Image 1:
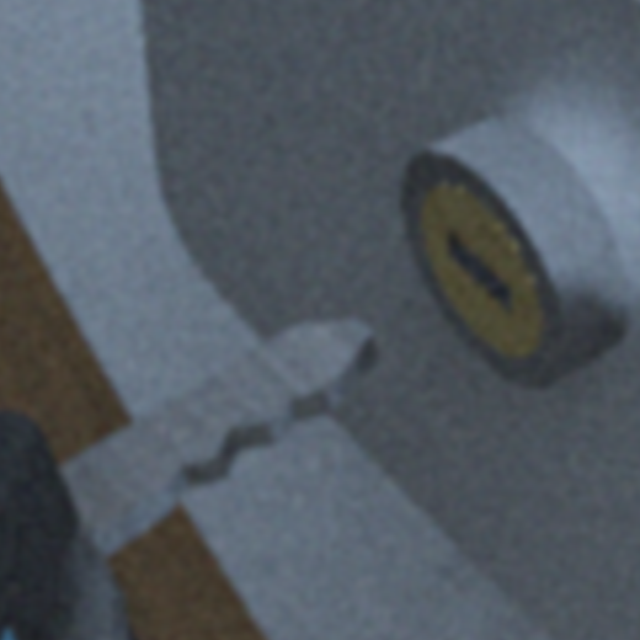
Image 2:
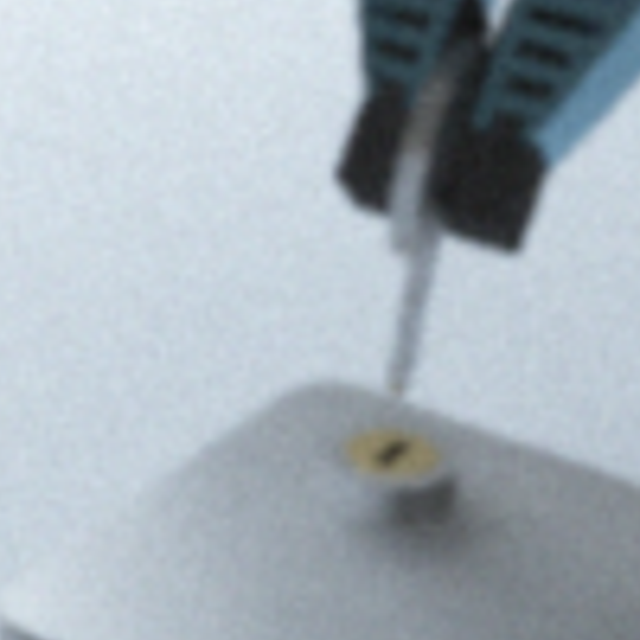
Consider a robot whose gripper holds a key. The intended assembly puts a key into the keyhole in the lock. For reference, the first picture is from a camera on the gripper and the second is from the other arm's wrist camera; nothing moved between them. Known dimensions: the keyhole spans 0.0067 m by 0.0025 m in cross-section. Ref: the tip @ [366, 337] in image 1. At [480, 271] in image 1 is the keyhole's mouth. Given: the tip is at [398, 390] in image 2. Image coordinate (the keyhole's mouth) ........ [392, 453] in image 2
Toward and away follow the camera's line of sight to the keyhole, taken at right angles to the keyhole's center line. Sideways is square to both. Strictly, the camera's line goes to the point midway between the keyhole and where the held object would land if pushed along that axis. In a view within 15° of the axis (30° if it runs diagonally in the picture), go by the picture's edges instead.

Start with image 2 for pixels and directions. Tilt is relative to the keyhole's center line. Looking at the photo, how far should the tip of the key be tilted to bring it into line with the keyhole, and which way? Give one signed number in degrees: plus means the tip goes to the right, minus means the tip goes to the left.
5°
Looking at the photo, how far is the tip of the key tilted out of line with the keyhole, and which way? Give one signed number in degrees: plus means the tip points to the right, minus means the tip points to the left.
-5°
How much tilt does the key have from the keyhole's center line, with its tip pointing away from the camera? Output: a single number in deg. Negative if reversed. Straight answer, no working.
3
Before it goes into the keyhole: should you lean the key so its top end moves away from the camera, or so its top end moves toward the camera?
away
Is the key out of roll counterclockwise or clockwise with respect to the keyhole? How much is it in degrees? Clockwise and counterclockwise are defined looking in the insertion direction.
Counterclockwise, 10 deg
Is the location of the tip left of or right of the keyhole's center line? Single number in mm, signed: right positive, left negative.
0.2
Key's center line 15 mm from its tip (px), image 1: [166, 460]
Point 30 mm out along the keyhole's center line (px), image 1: [80, 487]
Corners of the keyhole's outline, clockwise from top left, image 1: [448, 227], [514, 289], [512, 316], [447, 254]
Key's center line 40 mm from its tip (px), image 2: [452, 107]
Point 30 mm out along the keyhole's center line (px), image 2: [409, 241]
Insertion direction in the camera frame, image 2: [-0.02, 0.90, 0.44]
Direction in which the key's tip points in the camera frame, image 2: [-0.10, 0.86, 0.50]
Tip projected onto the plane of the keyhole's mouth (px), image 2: [393, 453]
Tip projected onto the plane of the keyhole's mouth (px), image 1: [481, 274]
